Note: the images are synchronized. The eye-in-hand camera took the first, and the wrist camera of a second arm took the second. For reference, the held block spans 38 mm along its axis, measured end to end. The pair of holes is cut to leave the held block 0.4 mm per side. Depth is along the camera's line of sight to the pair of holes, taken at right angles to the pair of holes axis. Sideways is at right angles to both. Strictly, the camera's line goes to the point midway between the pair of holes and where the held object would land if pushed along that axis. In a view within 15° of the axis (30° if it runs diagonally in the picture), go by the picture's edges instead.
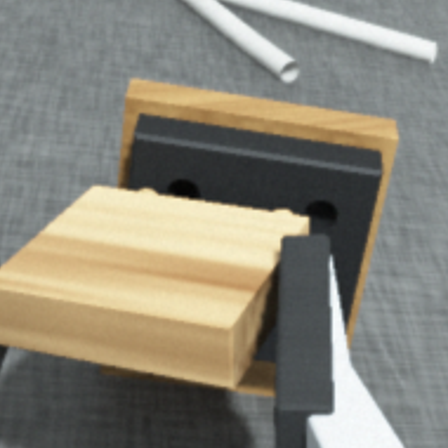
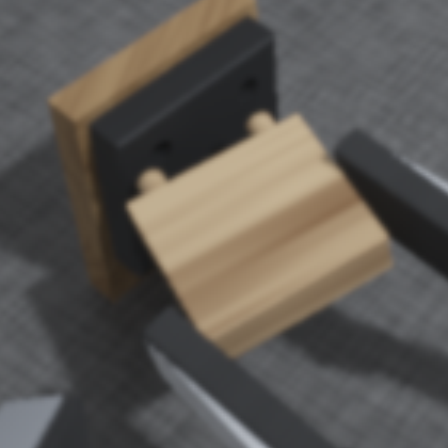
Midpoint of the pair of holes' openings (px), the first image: (252, 204)
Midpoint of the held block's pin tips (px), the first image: (216, 211)
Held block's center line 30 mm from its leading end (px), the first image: (132, 306)
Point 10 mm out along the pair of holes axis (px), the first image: (249, 236)
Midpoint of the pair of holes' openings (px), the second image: (205, 121)
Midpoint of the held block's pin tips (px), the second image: (203, 149)
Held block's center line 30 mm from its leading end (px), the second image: (281, 268)
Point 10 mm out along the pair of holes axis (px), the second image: (242, 148)
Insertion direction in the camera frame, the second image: [-0.75, -0.49, 0.45]
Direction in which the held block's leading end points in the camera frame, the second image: [-0.51, -0.63, 0.59]
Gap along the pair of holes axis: 5.6 mm
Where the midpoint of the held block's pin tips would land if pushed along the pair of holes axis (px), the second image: (182, 133)
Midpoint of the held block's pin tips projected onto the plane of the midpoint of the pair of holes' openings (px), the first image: (218, 194)
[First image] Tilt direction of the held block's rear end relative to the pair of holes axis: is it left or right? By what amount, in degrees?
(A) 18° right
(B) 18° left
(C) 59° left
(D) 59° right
B
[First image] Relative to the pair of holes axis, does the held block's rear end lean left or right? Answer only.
Left
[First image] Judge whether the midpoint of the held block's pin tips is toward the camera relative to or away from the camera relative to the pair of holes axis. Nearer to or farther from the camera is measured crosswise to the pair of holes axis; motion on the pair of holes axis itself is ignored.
Toward
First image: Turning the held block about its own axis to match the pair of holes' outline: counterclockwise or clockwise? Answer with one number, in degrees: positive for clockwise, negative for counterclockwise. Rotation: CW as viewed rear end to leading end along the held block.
9
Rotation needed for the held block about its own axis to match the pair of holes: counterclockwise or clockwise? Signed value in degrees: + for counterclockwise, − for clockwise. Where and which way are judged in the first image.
-9
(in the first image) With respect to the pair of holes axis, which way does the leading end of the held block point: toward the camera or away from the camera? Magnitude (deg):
Away, 1°
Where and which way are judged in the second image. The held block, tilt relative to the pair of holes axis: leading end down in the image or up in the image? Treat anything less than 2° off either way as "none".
Up
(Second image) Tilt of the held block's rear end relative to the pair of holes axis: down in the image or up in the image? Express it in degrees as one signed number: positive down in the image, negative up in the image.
15
